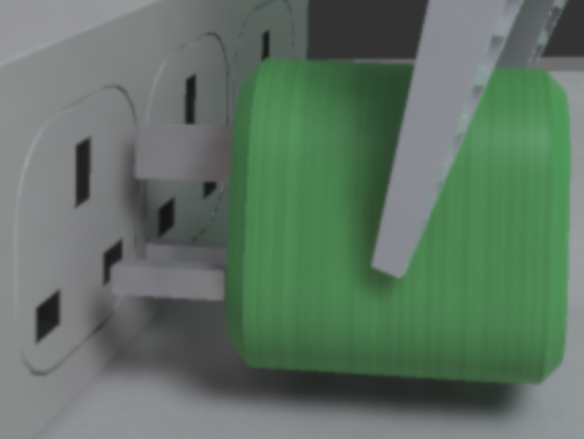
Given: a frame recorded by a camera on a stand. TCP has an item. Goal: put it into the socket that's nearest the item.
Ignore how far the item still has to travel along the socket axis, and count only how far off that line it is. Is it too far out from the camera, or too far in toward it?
Too far out from the camera, 11.5 mm.
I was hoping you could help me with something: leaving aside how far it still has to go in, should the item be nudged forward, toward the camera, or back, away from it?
forward
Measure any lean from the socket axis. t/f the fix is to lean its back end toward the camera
true
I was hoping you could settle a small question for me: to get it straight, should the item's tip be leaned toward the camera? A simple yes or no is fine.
No
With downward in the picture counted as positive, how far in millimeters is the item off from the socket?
-4.1 mm
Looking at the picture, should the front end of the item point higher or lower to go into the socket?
higher
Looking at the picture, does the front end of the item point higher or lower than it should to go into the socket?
lower
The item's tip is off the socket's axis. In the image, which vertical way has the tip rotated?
Down
